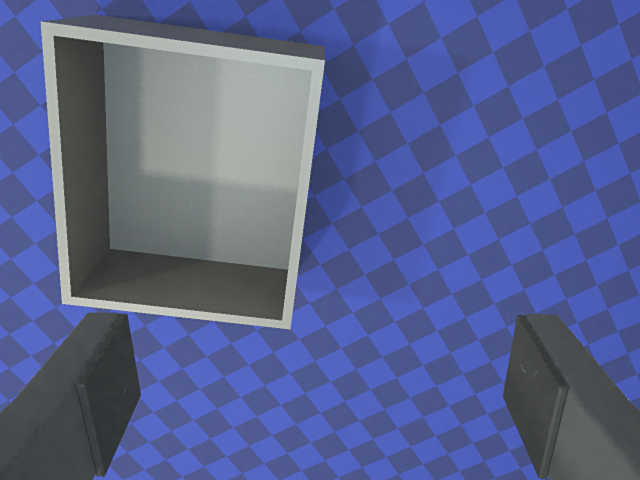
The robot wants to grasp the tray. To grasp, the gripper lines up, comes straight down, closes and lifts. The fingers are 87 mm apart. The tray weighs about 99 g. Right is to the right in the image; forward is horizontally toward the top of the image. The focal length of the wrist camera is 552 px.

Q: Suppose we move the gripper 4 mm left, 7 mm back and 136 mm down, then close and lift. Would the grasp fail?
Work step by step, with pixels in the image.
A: Open fingertips: (219, 188) and (407, 188)
Their height above the table: 11 mm
Way in: clear.
The fingers overlap it by 40 mm from their tips.
Width at the pads: 5 mm
Once gripped, the pads press on it head-on.
Weight: about 99 g
Center of mass: (197, 169), 47 mm horizontally from the middle of where it's gripped
The pads can hold that.
Answer: No.
